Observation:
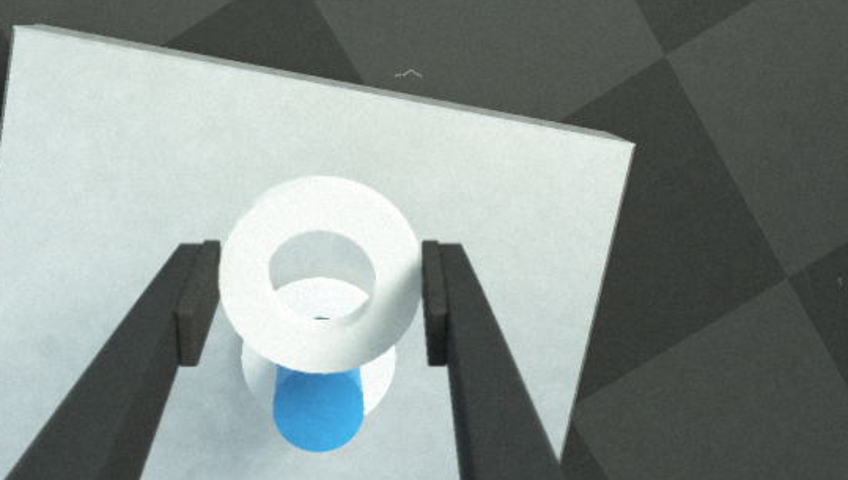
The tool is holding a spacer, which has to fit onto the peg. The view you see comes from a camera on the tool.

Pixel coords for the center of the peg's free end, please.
[318, 409]
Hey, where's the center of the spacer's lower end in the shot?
[322, 270]
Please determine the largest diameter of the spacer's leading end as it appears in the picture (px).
197
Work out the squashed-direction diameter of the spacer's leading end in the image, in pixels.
182
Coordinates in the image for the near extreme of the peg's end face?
[318, 365]
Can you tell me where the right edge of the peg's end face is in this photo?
[364, 408]
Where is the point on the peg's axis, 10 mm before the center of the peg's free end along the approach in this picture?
[318, 432]
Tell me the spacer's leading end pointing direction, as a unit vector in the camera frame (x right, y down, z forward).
[0.00, -0.34, 0.94]
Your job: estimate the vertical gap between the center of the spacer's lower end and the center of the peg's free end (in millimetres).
14.1
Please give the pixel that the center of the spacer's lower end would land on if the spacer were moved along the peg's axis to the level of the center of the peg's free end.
[322, 249]
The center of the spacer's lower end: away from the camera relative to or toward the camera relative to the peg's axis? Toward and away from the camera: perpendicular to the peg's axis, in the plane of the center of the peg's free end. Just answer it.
toward
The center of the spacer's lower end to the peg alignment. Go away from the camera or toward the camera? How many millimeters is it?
26.7 mm away
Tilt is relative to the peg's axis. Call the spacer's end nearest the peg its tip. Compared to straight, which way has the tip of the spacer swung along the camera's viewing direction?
Toward the camera
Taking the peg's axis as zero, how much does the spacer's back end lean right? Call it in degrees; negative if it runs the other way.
-3.2
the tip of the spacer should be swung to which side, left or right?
left
